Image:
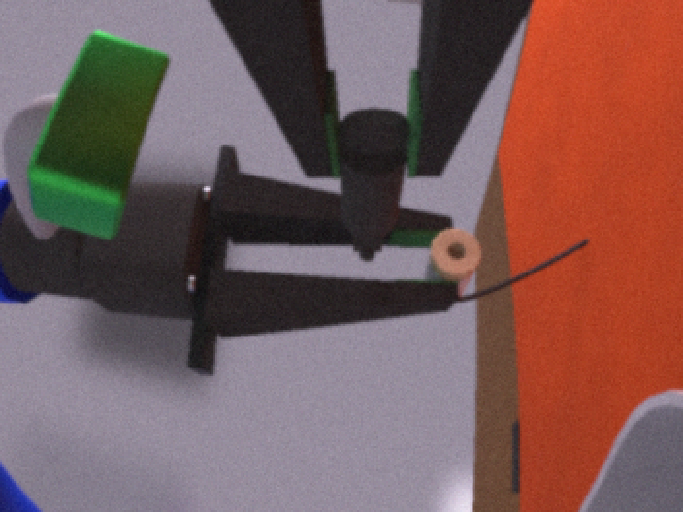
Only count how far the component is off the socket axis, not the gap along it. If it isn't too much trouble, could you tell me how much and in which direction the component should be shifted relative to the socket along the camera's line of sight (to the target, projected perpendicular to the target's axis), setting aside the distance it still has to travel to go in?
7.6 mm away from the camera
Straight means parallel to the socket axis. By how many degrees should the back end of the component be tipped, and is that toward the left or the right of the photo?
2°, toward the left.
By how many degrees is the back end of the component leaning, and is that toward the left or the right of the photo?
2°, toward the right.
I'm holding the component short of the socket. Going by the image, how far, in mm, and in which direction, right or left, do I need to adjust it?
30.7 mm, right
